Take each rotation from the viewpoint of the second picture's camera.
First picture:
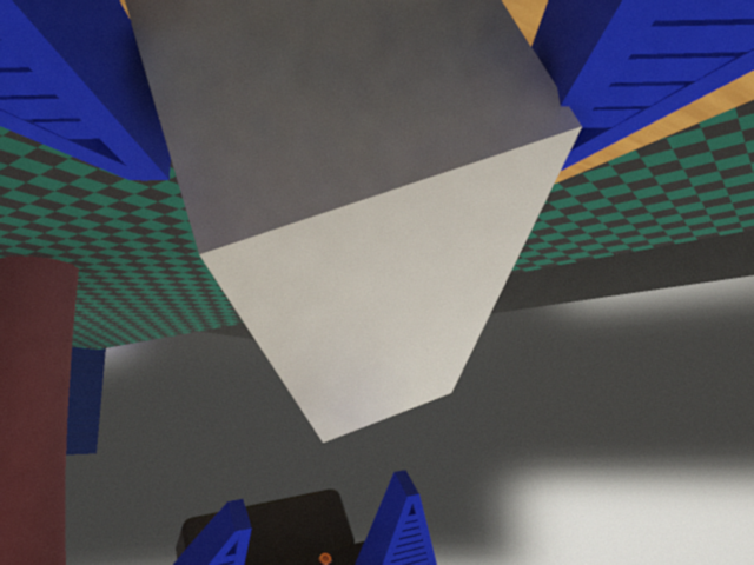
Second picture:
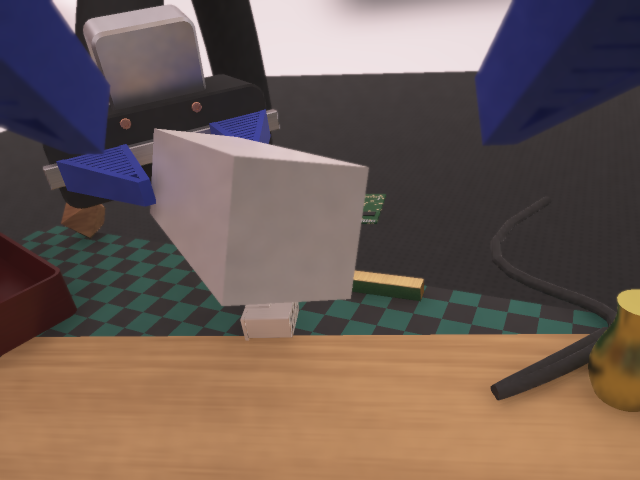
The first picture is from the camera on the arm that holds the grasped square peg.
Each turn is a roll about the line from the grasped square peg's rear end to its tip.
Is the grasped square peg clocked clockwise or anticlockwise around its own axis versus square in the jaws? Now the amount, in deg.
Clockwise, 20°

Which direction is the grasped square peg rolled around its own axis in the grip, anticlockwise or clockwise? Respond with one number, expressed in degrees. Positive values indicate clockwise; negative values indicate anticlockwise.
20
